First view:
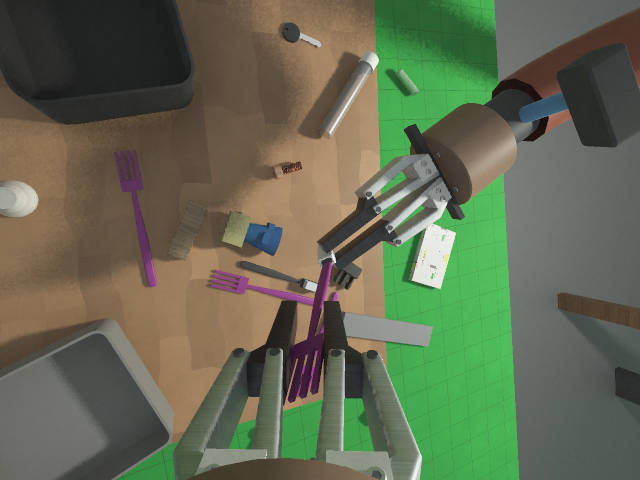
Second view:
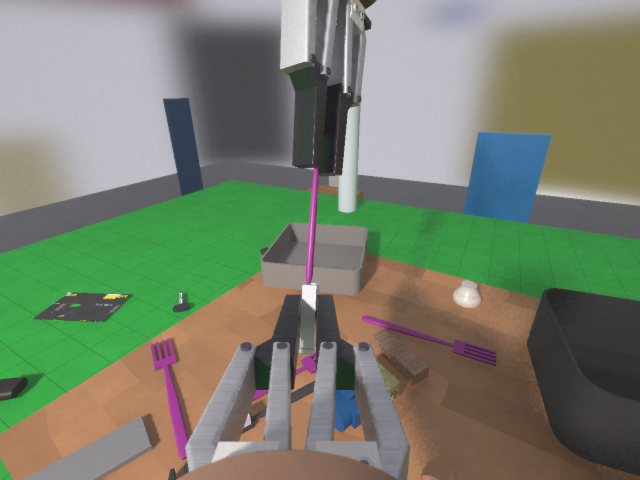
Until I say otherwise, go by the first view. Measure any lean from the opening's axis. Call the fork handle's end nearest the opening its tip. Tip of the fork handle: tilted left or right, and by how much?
Right by 7°

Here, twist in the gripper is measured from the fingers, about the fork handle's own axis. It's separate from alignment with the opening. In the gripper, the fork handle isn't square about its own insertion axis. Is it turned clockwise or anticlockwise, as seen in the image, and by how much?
anticlockwise, 31°

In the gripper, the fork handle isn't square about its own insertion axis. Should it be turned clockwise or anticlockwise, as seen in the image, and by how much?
clockwise, 31°

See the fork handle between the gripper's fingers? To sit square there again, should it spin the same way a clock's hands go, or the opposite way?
It should spin the same way as a clock's hands, by 31°.

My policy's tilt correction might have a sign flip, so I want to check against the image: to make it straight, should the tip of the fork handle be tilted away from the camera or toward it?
The tip should be tilted away from the camera.

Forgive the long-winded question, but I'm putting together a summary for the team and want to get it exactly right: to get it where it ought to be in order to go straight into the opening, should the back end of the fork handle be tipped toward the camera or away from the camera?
Toward

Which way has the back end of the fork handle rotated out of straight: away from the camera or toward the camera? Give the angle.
Away from the camera, 3°

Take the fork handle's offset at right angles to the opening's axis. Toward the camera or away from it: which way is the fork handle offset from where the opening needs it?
Away
